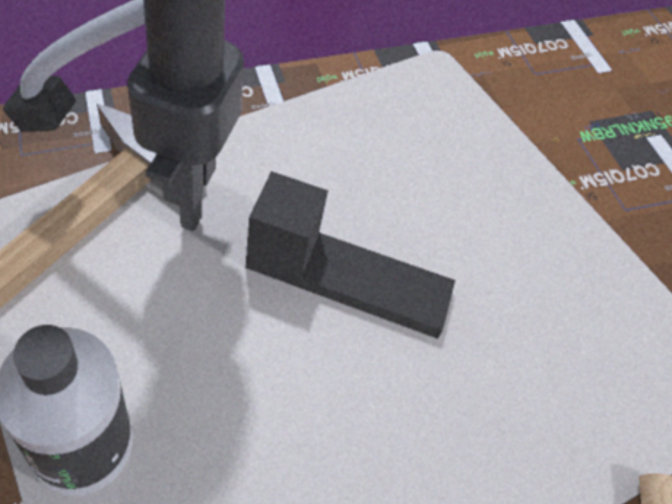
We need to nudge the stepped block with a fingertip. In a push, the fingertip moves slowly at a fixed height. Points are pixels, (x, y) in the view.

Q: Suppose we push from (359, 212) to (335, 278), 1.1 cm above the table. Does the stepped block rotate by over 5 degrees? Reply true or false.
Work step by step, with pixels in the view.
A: In the view, it goes mostly down.
The center of mass is at (316, 248). Projected to the push's height, it's at (314, 258).
The push's line passes right of the center of mass.
Pushing down, right of the center of mass, turns it clockwise.
Answer: true
